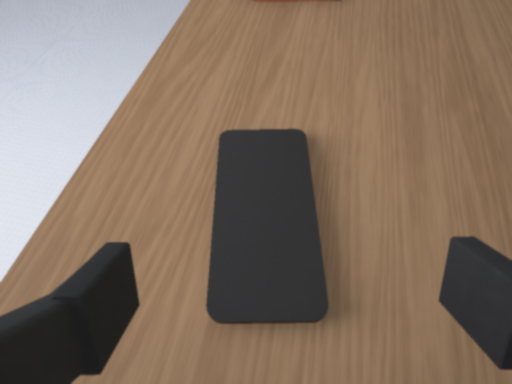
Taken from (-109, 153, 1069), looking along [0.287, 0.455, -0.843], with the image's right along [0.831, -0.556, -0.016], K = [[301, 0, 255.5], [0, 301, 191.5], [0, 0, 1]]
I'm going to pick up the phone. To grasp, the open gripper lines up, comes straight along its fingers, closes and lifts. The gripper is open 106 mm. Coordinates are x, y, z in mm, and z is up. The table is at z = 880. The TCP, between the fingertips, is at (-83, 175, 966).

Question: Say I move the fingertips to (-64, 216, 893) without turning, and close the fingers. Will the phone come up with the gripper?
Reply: Yes.

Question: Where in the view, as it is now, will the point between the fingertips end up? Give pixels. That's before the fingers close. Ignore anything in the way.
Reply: (265, 238)

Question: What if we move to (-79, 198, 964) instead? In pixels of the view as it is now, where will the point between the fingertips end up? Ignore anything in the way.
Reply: (260, 218)

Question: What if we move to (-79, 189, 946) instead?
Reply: (271, 254)
